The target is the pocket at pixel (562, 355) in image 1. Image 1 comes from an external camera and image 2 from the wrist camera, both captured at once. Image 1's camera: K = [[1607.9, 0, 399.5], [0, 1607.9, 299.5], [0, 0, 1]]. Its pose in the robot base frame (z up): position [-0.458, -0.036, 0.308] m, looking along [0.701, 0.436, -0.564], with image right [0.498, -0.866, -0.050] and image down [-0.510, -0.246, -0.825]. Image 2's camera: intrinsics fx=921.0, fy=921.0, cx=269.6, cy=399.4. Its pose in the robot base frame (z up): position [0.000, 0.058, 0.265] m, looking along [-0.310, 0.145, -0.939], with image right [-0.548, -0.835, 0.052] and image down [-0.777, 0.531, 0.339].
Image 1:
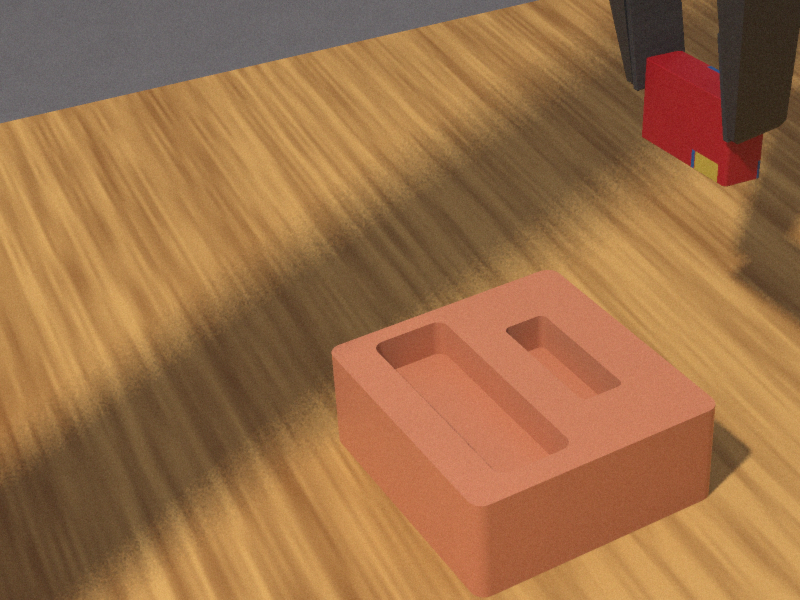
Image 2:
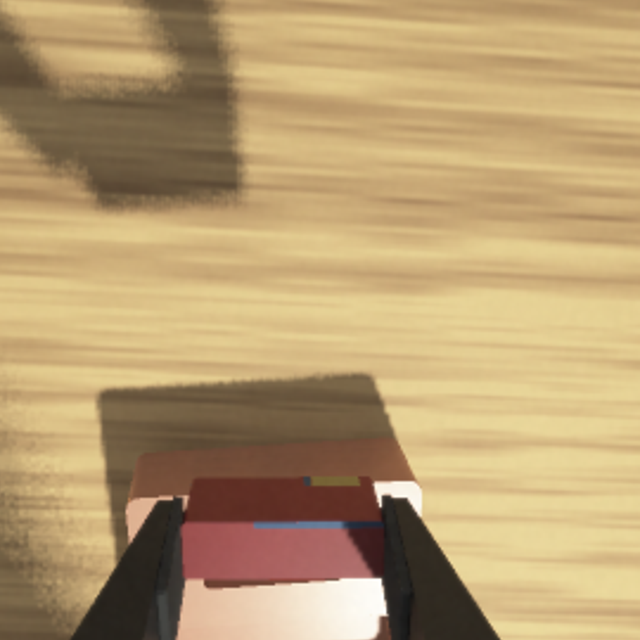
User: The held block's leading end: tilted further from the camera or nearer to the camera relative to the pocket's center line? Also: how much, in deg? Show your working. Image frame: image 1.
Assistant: If it were straight, the held block would be seen about 61° from end-on
It's seen about 66° from end-on
Its tail end leans 66 - 61 = 5° further from the camera, so its leading end points nearer to the camera
Final answer: 5° nearer

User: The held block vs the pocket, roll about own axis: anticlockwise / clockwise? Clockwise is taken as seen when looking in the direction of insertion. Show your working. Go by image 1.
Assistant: Across its leading end, its midline runs from (680, 161) to (716, 152)
Matched to the pocket, that would run from (681, 161) to (716, 151)
So it's rolled about 2° clockwise
Final answer: clockwise

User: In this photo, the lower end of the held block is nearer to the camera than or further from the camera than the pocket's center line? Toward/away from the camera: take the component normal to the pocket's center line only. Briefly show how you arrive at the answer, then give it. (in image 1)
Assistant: Image 1: leading end at (698, 156), pocket at (562, 355)
Image 2: leading end at (282, 503), pocket at (273, 563)
Let g be the gap along the axis, d the offset away from image 1's camera, and s the offset to the right in image 1
s ≈ 36.2 mm
In image 1 it looks 56.1 mm out along the axis: 0.8 g + 0.59 d - 0.03 s = 56.1
In image 2 it looks -12.7 mm out along the axis: 0.5 g - 0.56 d - 0.66 s = -12.7
Solving: g = 52.0 mm, d = 26.4 mm
Final answer: further
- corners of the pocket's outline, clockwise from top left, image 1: (503, 329), (542, 314), (624, 384), (582, 400)
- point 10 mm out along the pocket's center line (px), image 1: (562, 327)
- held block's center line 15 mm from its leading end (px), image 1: (702, 106)
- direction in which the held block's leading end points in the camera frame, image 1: [0.02, 0.87, 0.49]
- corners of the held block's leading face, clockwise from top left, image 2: (191, 477), (372, 476), (371, 528), (193, 530)
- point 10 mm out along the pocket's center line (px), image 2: (275, 581)
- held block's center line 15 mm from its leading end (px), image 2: (282, 531)
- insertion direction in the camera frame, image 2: [-0.05, -0.34, 0.94]
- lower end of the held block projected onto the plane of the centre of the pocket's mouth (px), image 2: (270, 418)
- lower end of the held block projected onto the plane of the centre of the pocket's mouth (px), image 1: (689, 308)

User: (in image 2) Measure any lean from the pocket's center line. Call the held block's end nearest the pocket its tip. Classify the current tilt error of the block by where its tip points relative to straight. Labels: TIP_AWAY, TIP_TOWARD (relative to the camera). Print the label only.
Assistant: TIP_AWAY
